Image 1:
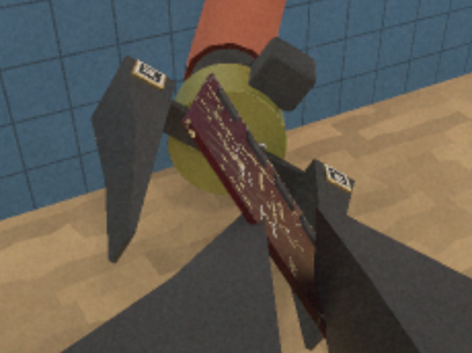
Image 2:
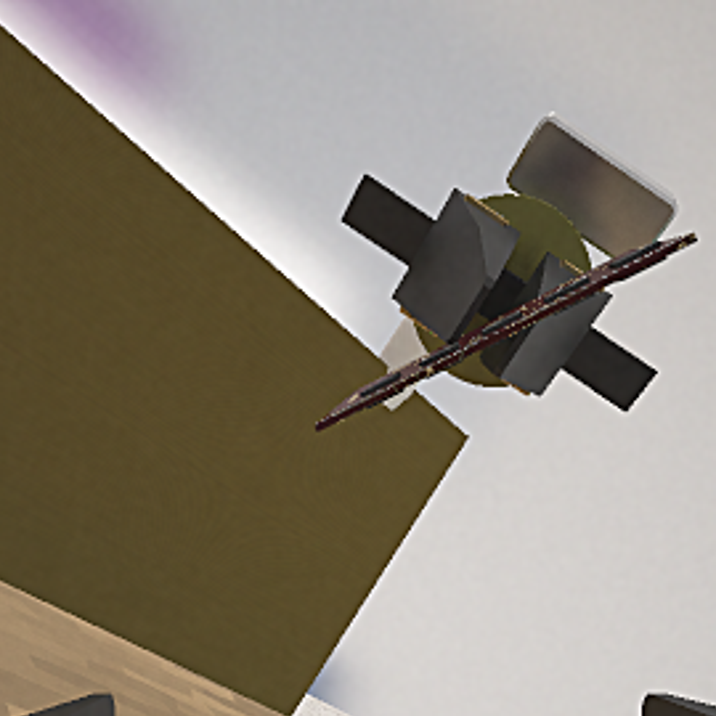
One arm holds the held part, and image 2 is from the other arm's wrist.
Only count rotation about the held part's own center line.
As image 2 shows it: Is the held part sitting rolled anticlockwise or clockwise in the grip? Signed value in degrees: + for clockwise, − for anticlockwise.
32
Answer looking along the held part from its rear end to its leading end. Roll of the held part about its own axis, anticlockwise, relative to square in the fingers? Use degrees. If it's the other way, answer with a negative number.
32
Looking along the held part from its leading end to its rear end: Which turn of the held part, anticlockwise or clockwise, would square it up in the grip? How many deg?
Anticlockwise, 32°
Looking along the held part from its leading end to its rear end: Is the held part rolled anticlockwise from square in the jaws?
No
